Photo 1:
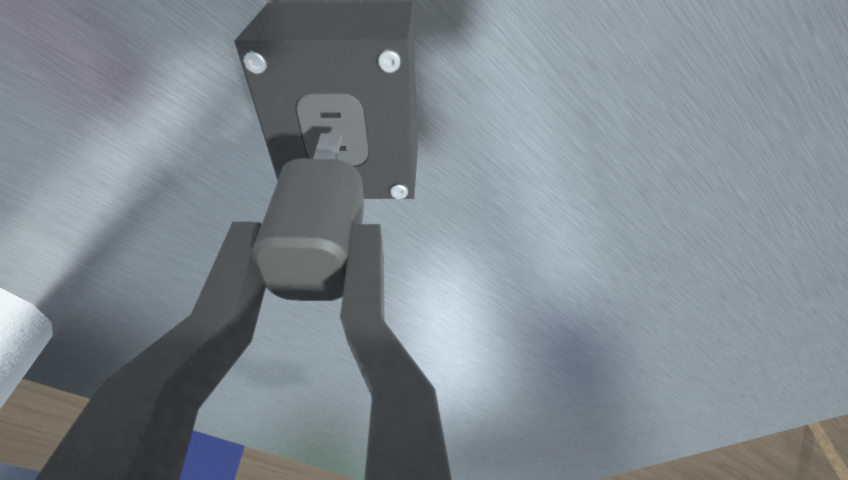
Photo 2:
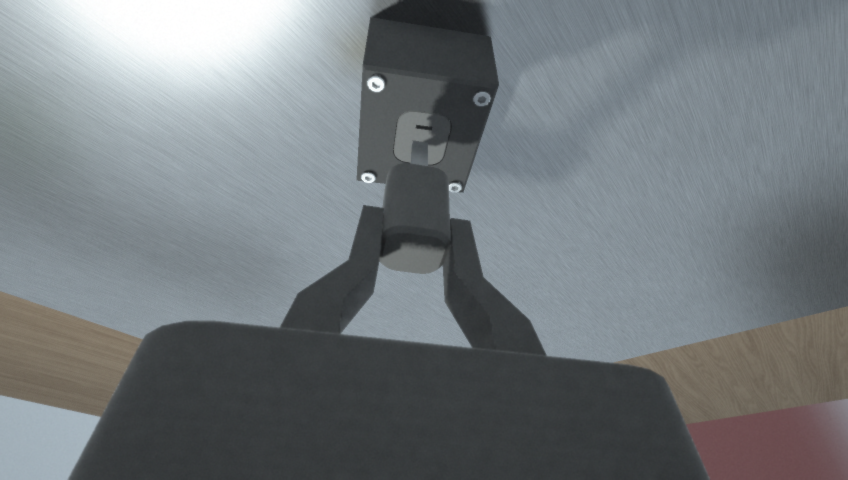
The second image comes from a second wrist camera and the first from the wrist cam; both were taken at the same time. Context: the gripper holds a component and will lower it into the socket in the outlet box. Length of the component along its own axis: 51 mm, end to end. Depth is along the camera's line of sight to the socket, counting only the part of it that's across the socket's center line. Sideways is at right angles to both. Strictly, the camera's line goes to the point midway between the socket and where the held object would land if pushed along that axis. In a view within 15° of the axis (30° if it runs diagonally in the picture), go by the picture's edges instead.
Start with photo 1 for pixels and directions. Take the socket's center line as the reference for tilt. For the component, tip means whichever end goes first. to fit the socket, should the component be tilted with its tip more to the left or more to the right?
right
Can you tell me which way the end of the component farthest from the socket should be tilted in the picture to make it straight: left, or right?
Left
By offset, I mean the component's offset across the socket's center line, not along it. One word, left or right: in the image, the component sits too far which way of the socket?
right
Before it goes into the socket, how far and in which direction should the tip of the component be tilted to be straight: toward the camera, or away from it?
2° away from the camera
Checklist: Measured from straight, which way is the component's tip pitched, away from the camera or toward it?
The tip is pitched 2° toward the camera.
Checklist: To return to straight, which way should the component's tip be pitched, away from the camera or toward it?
The tip should be pitched 2° away from the camera.
